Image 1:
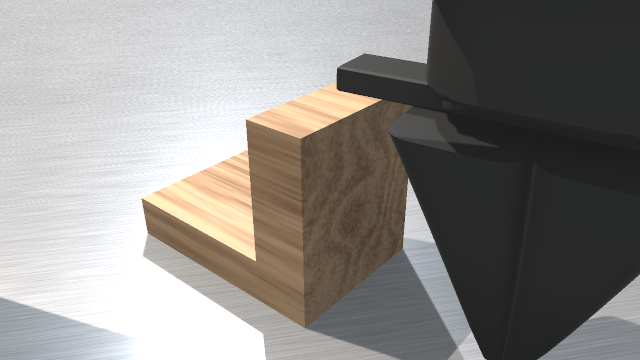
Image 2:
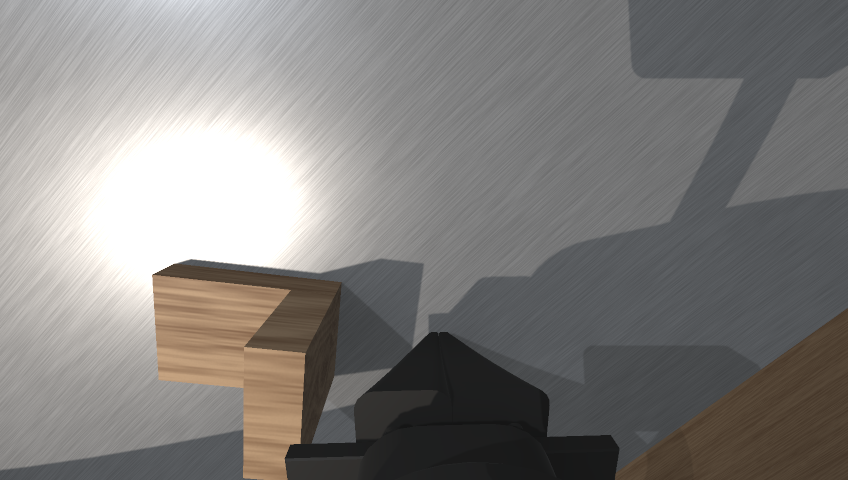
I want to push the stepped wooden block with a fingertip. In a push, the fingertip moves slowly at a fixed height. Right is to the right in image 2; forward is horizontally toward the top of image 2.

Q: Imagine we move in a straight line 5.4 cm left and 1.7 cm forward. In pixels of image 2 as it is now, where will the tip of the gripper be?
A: [320, 315]

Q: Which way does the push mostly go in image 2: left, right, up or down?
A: left

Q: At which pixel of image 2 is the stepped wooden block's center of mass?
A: [268, 348]

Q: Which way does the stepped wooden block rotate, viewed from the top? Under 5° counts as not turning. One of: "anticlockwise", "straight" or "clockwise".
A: anticlockwise

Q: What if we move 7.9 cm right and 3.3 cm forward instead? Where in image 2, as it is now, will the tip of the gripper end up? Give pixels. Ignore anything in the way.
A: [614, 277]

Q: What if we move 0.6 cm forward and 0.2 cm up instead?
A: [439, 337]

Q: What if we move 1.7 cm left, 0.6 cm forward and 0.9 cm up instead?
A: [401, 345]
